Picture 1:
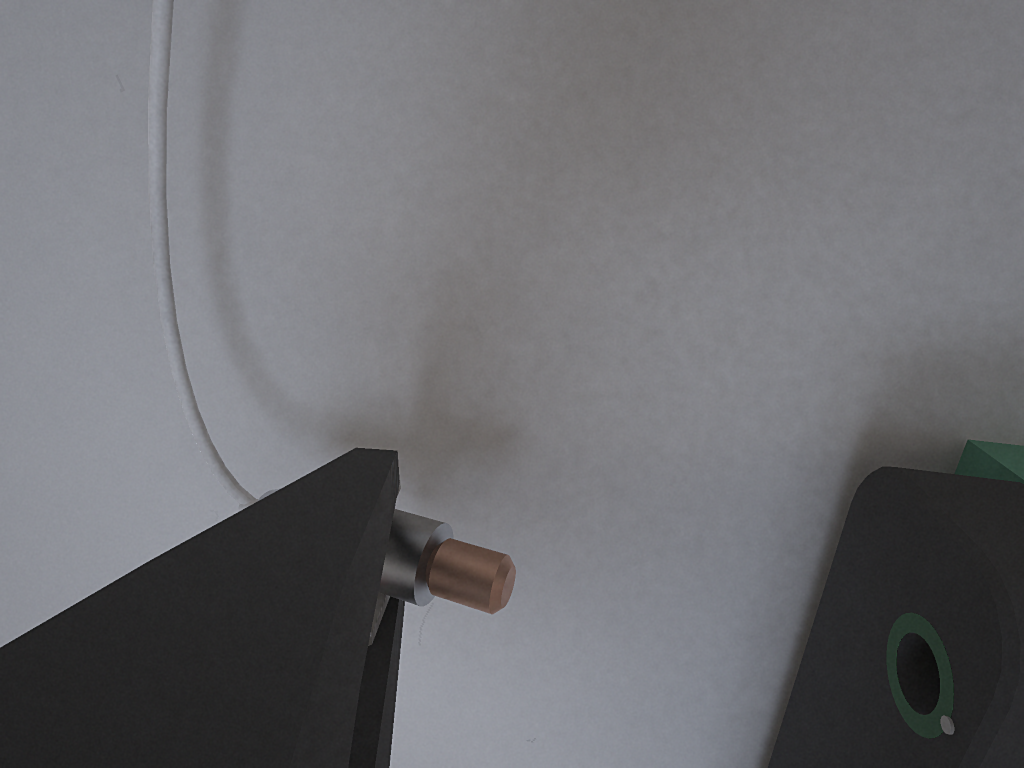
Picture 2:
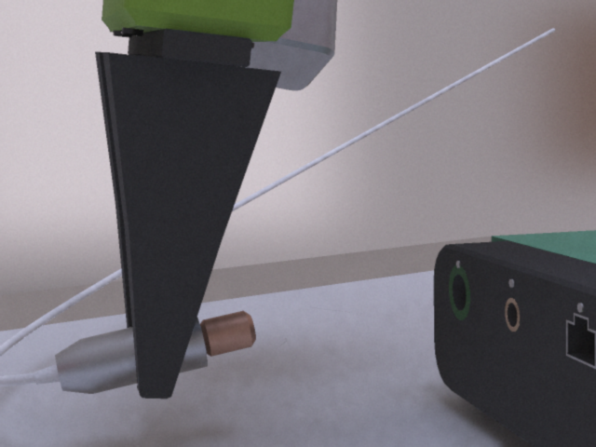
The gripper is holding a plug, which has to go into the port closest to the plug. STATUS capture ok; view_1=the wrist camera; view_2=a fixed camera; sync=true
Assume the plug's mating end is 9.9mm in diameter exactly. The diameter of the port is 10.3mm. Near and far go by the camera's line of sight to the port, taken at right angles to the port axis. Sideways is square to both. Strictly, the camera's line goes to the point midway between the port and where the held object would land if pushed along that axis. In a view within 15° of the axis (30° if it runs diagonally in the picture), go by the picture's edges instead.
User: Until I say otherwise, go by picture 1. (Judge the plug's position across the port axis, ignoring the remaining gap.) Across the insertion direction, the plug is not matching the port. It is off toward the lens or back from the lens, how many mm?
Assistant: Back from the lens, 5 mm.
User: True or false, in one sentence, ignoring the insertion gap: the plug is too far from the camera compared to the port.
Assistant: True, it is too far from the camera.
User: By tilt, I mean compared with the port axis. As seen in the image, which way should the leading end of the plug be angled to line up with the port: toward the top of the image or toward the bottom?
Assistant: top
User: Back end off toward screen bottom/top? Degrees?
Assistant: Toward screen top, 6.6°
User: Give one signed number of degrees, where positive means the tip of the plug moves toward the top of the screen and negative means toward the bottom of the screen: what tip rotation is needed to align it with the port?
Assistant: 6.6
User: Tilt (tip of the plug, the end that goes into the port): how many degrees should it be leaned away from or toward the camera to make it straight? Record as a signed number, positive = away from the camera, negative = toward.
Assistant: 6.5°
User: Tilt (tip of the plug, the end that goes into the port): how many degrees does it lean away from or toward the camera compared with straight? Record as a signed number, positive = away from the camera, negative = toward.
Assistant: -6.5°
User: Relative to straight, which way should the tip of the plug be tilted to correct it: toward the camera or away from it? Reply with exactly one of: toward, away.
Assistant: away
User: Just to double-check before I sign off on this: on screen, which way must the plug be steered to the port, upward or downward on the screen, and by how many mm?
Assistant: Downward, 2 mm
